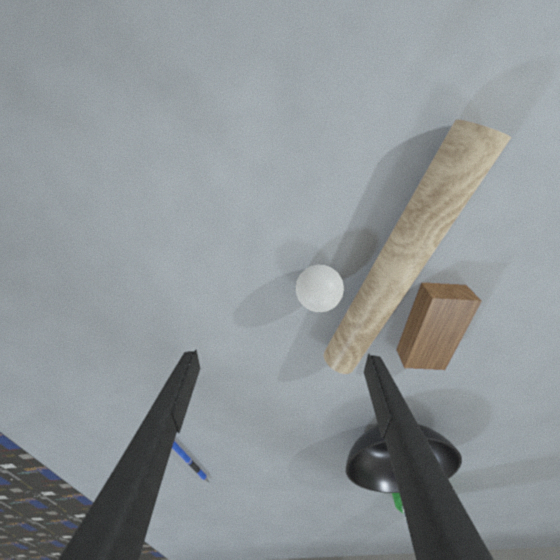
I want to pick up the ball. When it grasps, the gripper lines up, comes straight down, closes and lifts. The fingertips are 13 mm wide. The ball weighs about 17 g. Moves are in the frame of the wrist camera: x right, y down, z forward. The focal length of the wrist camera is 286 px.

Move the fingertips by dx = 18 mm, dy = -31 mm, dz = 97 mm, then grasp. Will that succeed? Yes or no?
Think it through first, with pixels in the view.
Open fingertips: (256, 286) and (351, 288)
Their height above the table: 21 mm
Way in: clear.
The fingers overlap it by 17 mm from their tips.
Width at the pads: 36 mm
Once gripped, the pads press on it about 10° from head-on.
Weight: about 17 g
Center of mass: (319, 288), 2 mm horizontally from the middle of where it's gripped
The pads can hold that.
Answer: Yes
